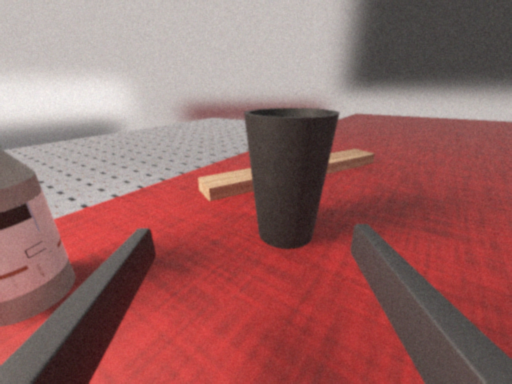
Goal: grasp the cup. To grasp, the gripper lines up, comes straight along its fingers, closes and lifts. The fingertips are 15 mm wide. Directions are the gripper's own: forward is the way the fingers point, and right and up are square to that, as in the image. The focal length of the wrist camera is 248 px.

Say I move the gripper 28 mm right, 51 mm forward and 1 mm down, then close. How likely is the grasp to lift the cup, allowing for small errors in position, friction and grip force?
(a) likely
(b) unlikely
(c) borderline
b
